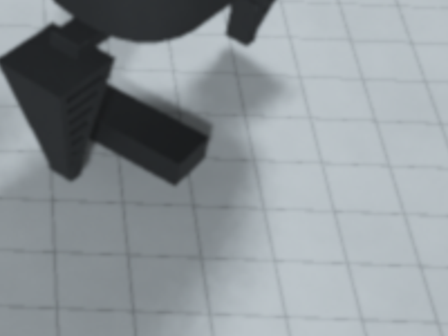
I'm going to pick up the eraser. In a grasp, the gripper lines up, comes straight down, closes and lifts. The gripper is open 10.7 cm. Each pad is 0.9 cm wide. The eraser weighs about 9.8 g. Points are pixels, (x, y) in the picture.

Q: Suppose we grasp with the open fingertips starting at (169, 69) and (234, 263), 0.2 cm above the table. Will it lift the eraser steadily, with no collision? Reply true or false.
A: false
